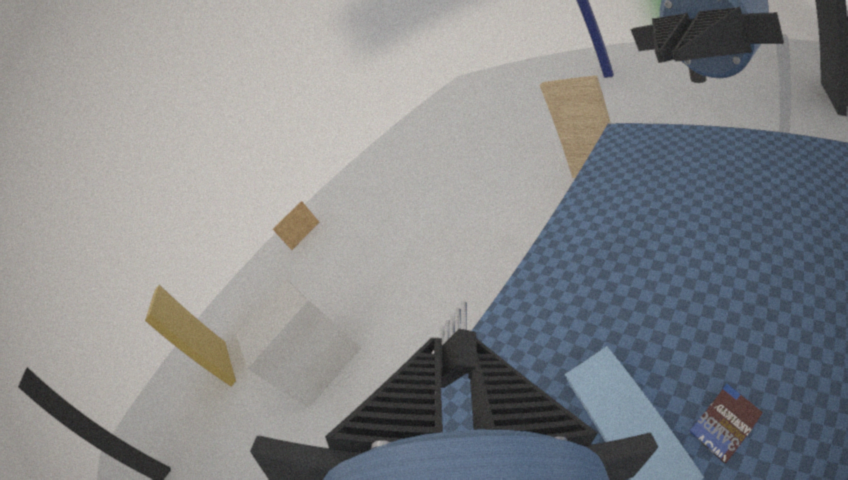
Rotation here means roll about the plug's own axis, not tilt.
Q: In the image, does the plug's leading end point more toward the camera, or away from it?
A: Away
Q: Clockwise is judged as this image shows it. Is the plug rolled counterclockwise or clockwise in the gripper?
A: Clockwise
